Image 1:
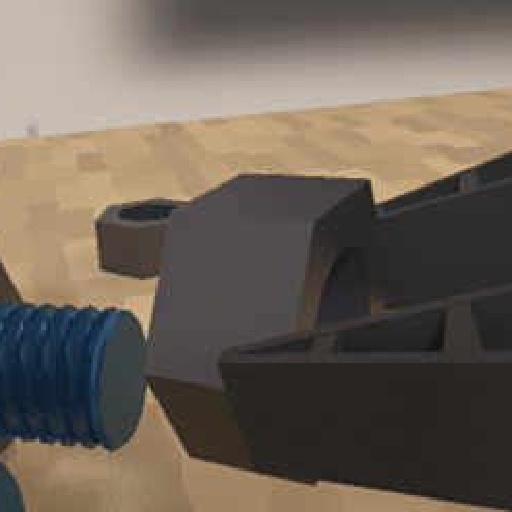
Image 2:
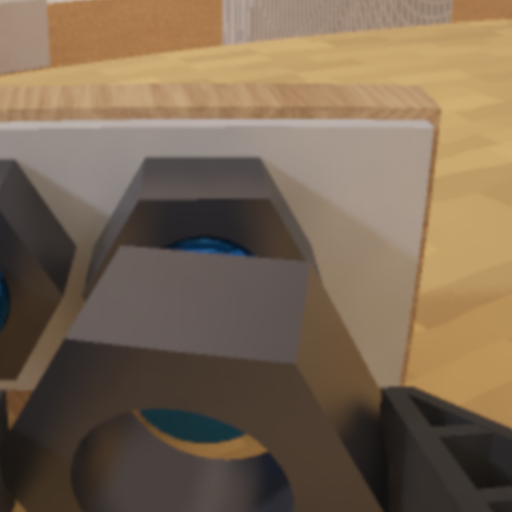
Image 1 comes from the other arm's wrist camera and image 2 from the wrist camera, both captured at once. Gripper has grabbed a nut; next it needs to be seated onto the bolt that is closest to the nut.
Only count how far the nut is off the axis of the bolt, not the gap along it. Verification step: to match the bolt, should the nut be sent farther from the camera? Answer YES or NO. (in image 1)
YES

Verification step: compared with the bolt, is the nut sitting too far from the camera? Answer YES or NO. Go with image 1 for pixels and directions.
NO

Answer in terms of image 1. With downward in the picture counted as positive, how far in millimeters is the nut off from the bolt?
-11 mm

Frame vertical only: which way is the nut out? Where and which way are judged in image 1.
Toward the top

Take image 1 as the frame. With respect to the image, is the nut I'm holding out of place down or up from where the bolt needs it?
up

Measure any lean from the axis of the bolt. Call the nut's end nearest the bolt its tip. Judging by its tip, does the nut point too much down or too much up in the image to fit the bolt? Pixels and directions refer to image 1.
up

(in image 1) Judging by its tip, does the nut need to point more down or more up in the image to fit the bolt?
down

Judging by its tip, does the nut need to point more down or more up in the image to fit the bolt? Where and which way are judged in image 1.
down

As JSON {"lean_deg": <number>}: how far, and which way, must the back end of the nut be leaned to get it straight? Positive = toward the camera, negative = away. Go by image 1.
{"lean_deg": -10}

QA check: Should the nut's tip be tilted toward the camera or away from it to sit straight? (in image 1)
The tip should be tilted 10° toward the camera.

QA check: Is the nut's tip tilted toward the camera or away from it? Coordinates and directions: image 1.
The tip is tilted 10° away from the camera.
